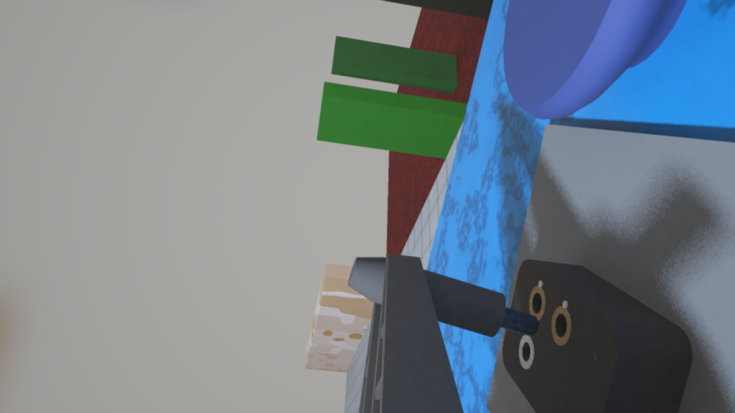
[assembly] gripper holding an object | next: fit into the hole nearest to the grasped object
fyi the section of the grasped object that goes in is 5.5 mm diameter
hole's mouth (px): [561, 325]
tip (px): [535, 326]
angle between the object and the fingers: 99 degrees
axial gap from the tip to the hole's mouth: 7.2 mm
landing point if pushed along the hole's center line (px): [560, 329]
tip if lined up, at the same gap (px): [535, 322]
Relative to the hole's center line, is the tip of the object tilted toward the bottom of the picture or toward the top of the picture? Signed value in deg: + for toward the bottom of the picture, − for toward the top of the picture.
10
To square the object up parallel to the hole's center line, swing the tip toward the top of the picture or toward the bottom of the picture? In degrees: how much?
up, 10 degrees
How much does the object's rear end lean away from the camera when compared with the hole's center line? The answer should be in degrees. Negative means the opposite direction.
1
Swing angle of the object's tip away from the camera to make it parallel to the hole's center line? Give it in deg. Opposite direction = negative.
1
